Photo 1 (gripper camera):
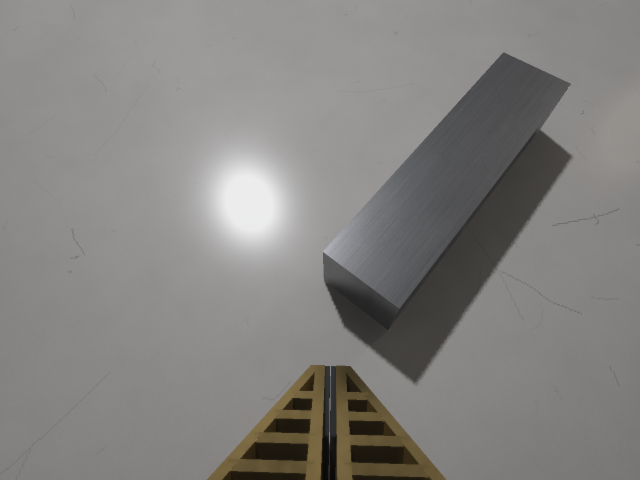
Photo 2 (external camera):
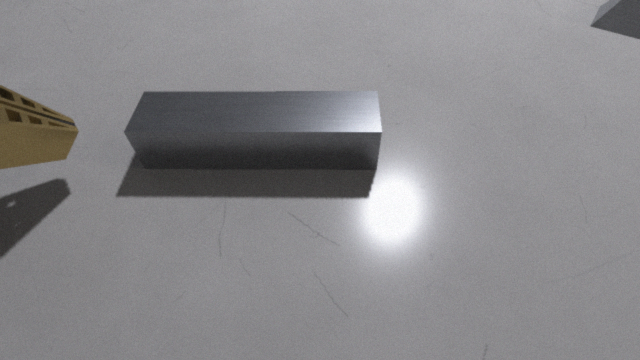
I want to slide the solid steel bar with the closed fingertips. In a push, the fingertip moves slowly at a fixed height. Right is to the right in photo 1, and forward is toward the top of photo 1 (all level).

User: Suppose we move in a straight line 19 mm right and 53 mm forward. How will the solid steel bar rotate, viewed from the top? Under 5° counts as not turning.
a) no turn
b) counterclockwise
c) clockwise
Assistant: c

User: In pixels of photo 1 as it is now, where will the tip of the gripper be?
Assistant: [381, 229]
